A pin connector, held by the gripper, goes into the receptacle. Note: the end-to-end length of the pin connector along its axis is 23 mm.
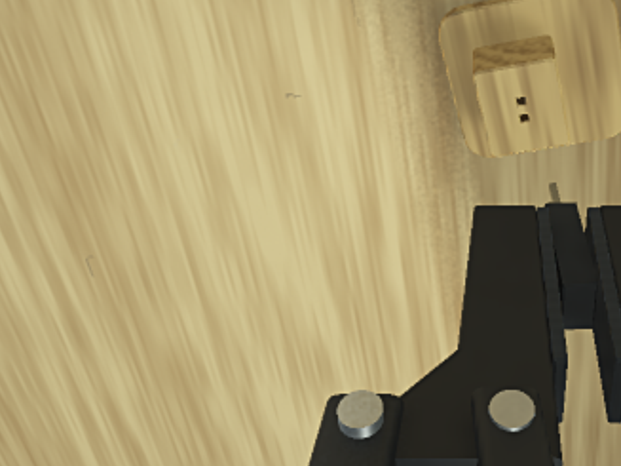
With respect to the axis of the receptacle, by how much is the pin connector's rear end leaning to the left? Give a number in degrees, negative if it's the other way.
-4

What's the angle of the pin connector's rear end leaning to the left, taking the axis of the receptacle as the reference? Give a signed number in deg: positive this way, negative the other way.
-4

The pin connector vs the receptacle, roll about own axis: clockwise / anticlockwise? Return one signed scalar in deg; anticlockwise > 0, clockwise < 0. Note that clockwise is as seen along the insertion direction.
-12

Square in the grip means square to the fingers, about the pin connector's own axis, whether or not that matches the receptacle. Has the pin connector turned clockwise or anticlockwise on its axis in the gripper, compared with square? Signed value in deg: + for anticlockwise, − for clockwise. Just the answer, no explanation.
0

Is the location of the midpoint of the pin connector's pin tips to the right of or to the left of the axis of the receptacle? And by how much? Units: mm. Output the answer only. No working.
3.1 mm right

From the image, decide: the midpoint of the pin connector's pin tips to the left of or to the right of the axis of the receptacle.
Right

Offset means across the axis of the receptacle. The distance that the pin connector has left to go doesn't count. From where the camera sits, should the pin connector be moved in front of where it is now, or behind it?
in front

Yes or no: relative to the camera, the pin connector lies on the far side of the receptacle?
Yes

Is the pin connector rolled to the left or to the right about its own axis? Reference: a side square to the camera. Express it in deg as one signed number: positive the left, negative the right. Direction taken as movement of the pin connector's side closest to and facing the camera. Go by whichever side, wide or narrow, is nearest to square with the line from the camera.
-14
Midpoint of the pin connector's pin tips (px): (551, 195)
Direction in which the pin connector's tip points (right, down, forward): [-0.07, -0.50, 0.87]
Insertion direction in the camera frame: [-0.01, -0.50, 0.86]
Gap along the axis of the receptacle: 21.9 mm
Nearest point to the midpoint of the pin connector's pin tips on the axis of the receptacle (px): (530, 188)
